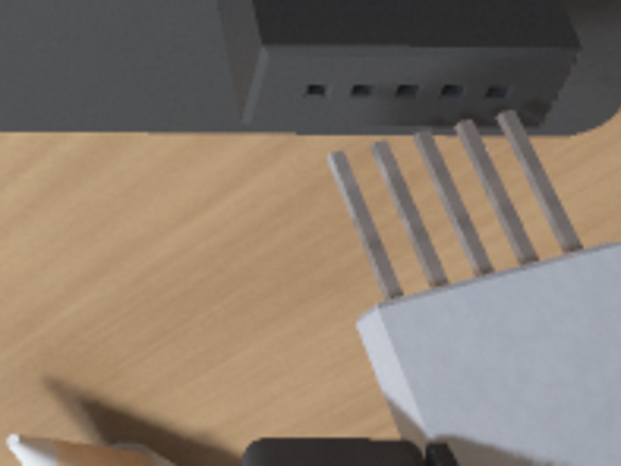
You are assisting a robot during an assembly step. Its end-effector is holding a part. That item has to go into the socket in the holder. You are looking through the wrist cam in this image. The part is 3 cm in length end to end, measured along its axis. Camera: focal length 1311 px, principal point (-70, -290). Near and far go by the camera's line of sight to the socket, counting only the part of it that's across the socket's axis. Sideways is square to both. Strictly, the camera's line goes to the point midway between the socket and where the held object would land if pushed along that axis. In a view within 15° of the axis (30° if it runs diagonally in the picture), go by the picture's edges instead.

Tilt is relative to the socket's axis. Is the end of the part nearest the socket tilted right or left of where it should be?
left

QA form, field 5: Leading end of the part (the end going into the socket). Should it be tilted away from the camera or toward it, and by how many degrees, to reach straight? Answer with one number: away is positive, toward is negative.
19°

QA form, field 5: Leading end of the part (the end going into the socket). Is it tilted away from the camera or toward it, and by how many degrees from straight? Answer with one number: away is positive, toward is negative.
-19°

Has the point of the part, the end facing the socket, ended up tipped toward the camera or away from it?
Toward the camera
